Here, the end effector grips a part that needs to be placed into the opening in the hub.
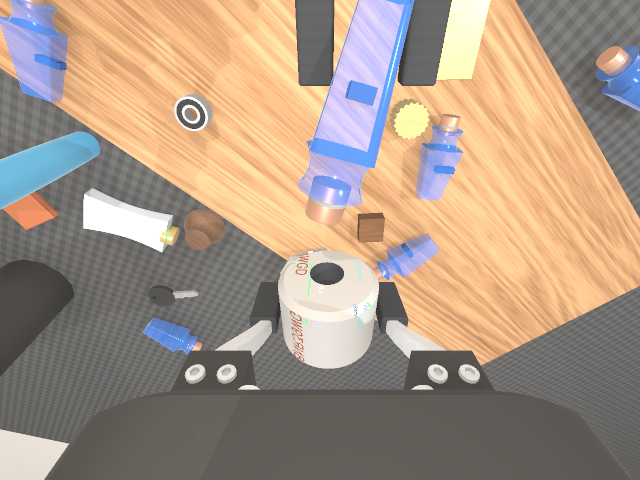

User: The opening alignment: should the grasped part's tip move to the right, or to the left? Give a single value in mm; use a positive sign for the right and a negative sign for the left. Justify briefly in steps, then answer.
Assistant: Tip at (322, 216), opening at (327, 273)
Gap along the axis ≈ 22.4 mm
Pushed straight in, it lands at (323, 268)
Its miss has a component of 4.0 px to the left
Scale that way ≈ 2.71 px/mm
Offset = 4.0 / 2.71 = 1.5 mm
Answer: 1.5
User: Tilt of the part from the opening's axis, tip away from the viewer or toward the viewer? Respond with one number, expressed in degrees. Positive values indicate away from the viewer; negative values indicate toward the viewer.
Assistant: -8
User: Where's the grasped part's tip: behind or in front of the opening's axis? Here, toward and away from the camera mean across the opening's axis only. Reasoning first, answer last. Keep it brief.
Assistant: Tip at (322, 216), opening at (327, 273)
Gap along the axis ≈ 22.4 mm
Pushed straight in, it lands at (323, 268)
Its miss has a component of 4.2 px away from the viewer
Scale that way ≈ 1.78 px/mm
Offset = 4.2 / 1.78 = 2.4 mm
Answer: Behind
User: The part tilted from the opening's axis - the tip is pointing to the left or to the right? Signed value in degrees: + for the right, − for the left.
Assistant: -15
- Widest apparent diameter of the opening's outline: 34 px
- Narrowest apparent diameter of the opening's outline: 23 px
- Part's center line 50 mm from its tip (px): (372, 41)
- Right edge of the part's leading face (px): (340, 221)
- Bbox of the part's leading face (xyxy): [305, 209, 339, 225]
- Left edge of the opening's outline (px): (309, 273)
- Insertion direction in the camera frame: [0.01, 0.82, 0.57]
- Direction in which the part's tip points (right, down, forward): [-0.25, 0.86, 0.45]
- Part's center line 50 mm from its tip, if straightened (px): (322, 31)
